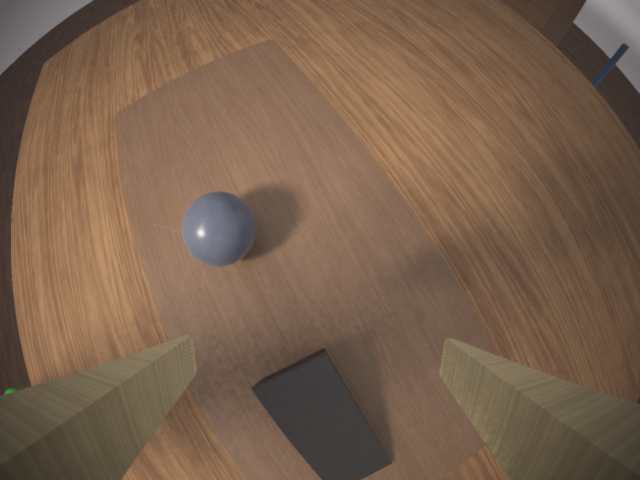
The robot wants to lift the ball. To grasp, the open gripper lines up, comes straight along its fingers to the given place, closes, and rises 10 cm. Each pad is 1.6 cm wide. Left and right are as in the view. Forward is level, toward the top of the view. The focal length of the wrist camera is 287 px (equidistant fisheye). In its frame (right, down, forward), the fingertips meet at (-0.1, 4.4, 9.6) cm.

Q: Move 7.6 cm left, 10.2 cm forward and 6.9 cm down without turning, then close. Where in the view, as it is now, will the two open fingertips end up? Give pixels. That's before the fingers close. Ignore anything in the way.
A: (157, 196) and (276, 193)

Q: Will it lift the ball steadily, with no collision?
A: No.

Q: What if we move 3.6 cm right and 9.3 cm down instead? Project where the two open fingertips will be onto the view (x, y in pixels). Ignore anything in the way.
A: (301, 345) and (434, 341)

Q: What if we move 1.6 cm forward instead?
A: (196, 312) and (440, 315)
